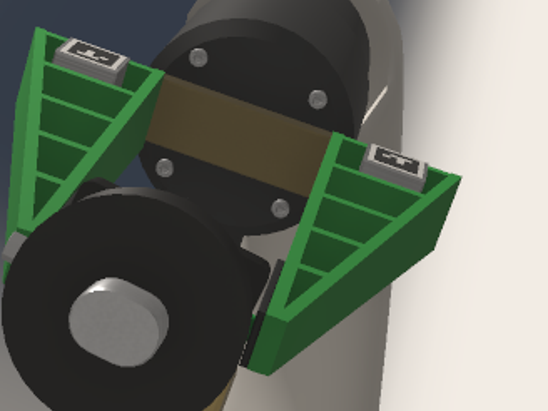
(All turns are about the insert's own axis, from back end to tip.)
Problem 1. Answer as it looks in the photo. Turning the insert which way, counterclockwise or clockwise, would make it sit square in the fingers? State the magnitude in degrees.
Counterclockwise, 7°

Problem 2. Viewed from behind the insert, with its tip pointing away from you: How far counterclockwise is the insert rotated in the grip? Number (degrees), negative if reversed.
7
